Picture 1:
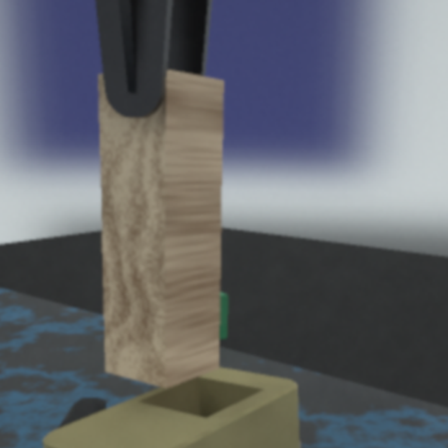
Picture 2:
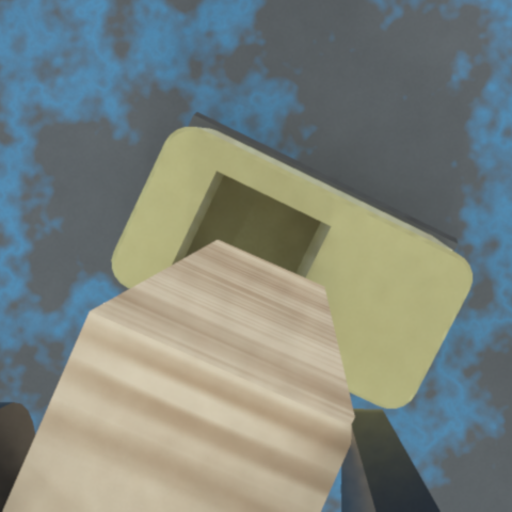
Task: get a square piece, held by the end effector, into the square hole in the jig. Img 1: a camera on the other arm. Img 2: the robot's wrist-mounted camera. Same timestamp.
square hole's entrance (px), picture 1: (201, 395)
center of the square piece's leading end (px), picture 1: (163, 370)
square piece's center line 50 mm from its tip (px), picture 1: (162, 253)
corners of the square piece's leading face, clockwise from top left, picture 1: (105, 371), (160, 354), (218, 368), (166, 388)
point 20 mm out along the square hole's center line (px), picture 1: (198, 350)
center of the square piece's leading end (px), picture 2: (247, 316)
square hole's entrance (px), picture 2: (246, 255)
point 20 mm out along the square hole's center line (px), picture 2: (241, 267)
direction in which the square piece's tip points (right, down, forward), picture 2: [0.00, -0.02, 1.00]
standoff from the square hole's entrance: 11.5 mm
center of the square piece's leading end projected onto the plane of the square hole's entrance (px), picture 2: (250, 306)
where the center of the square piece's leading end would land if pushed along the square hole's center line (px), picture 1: (165, 395)
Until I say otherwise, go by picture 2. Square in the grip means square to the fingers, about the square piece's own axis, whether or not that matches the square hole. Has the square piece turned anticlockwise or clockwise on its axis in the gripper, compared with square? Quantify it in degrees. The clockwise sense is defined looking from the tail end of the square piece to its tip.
clockwise, 23 degrees
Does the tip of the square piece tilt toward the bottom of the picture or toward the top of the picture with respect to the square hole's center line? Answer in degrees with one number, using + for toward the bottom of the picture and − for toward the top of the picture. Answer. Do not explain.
5
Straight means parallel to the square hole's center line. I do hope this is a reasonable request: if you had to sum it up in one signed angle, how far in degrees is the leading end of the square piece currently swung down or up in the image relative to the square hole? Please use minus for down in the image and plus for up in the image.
-5°
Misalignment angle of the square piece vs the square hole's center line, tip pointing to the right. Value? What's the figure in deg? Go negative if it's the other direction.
1
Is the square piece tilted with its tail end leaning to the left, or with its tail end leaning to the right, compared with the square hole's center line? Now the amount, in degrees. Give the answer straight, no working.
left, 1 degree
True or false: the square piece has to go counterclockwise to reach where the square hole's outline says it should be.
False.
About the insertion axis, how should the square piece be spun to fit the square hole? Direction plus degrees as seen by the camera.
CW 2°
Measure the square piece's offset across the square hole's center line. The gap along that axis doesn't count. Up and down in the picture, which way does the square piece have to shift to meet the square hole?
Up
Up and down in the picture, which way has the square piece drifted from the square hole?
Down
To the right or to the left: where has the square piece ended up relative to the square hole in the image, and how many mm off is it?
To the right, 1.0 mm
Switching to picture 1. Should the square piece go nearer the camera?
Yes
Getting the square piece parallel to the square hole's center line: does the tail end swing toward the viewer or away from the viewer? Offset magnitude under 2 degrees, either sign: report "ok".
ok
